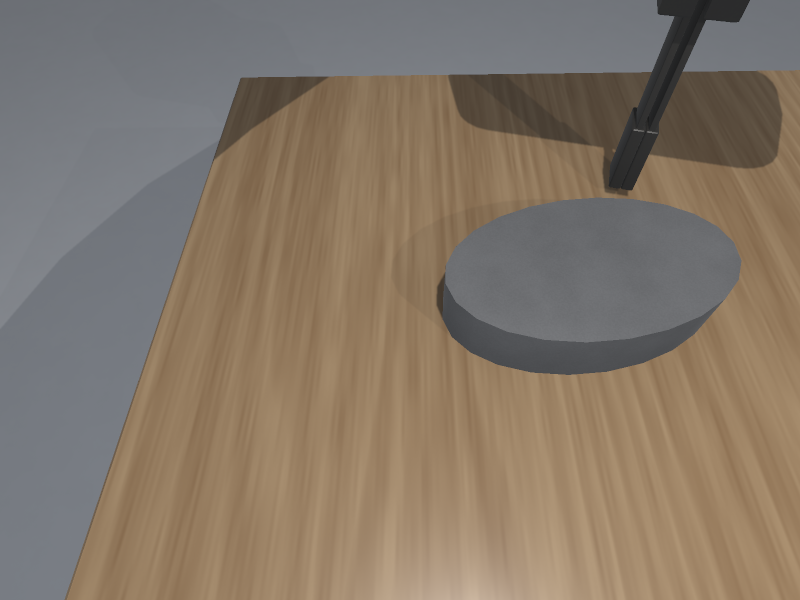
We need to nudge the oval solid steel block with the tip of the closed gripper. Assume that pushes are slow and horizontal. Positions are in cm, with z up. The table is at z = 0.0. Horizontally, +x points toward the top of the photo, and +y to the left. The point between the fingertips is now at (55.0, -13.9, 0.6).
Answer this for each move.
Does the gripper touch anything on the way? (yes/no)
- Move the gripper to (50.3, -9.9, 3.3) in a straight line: yes
